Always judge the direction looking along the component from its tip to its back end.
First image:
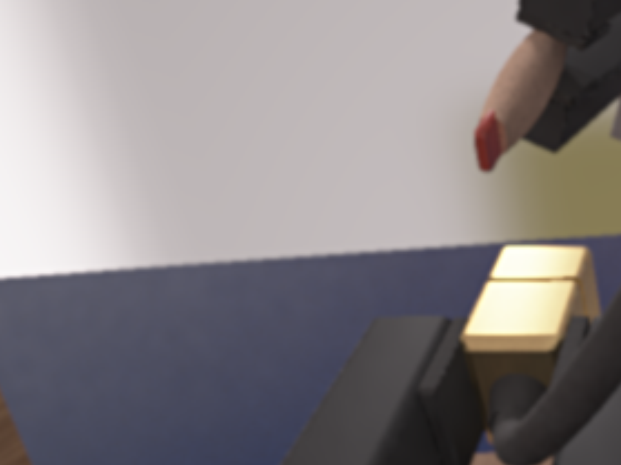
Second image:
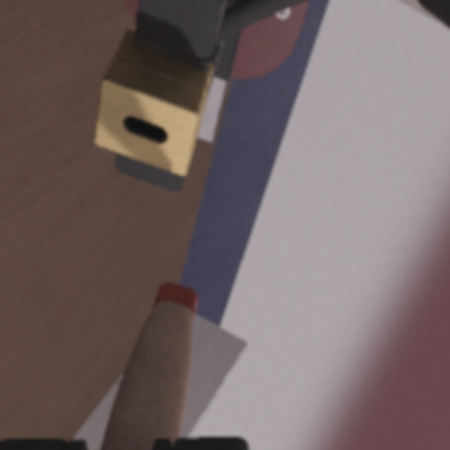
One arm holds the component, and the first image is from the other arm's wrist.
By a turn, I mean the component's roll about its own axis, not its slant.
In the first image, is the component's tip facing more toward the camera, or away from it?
Toward
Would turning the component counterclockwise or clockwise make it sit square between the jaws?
Clockwise
